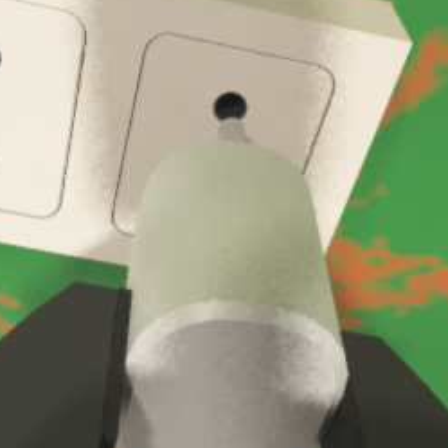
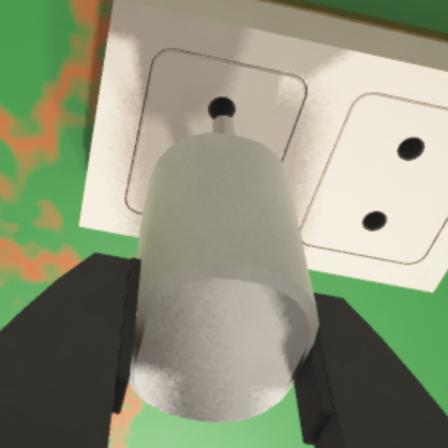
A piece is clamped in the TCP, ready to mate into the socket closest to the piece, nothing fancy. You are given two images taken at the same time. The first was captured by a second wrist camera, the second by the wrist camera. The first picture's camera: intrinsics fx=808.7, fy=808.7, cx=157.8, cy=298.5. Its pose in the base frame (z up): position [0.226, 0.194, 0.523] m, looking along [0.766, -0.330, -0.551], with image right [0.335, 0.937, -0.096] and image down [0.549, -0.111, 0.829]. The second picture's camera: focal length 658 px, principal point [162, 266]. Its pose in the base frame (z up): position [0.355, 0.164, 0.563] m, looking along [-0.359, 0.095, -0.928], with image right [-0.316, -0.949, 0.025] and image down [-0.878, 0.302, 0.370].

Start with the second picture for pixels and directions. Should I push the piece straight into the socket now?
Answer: Yes. It's lined up and straight, so push it straight in.
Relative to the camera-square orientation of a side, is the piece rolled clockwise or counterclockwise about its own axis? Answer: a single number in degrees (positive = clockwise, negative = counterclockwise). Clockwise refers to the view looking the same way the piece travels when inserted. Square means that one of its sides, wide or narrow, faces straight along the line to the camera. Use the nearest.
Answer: 16
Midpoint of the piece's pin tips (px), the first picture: [216, 179]
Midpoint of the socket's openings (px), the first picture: [216, 157]
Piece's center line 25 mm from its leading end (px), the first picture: [220, 269]
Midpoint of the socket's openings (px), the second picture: [210, 149]
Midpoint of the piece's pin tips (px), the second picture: [211, 165]
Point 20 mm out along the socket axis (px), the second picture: [212, 201]
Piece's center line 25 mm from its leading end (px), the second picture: [213, 238]
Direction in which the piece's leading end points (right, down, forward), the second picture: [0.04, -0.63, 0.78]
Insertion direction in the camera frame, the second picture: [0.04, -0.63, 0.78]
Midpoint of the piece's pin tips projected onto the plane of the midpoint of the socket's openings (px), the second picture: [210, 148]
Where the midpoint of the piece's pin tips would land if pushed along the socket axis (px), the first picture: [215, 158]
